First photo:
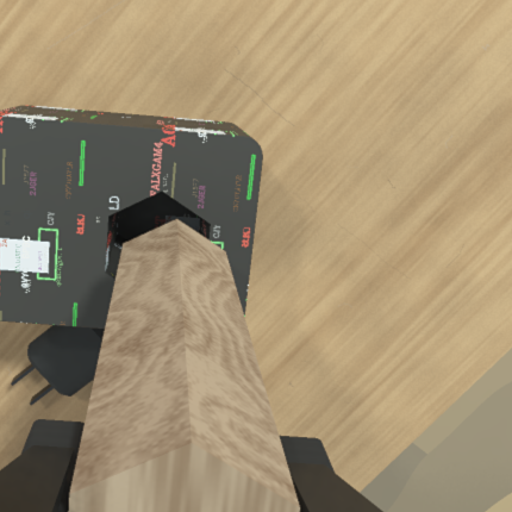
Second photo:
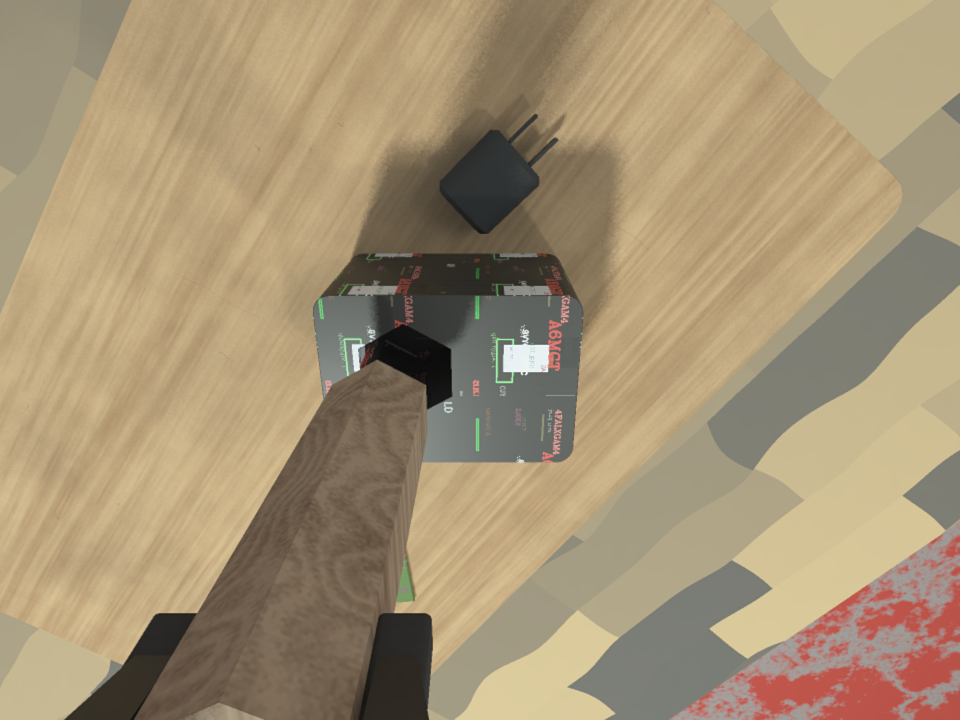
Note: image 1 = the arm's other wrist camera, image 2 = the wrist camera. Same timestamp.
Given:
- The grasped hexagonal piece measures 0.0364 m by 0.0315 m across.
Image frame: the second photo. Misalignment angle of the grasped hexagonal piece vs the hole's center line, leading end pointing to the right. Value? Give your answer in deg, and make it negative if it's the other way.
1
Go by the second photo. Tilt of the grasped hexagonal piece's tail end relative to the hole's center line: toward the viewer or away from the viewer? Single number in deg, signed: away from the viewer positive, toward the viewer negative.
-2
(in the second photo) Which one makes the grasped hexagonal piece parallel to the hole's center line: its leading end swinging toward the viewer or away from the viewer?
toward
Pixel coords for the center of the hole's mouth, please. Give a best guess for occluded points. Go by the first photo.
[157, 248]
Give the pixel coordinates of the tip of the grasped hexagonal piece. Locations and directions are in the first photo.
[172, 275]
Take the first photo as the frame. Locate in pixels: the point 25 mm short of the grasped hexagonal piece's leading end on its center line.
[172, 304]
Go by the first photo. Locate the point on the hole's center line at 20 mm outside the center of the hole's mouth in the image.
[156, 264]
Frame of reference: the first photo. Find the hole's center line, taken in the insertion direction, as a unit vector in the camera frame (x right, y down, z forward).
[-0.02, -0.25, 0.97]
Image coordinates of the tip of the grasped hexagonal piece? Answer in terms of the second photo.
[380, 409]
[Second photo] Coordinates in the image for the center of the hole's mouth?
[406, 373]
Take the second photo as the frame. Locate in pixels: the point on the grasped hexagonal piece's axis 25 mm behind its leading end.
[366, 446]
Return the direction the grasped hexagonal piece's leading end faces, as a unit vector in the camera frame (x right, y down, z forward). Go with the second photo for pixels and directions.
[0.01, -0.37, 0.93]
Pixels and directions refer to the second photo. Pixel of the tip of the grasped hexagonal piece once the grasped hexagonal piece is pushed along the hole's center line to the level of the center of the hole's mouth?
[393, 372]
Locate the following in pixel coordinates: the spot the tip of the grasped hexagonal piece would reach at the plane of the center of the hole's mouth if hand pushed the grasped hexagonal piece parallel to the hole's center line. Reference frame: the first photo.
[171, 251]
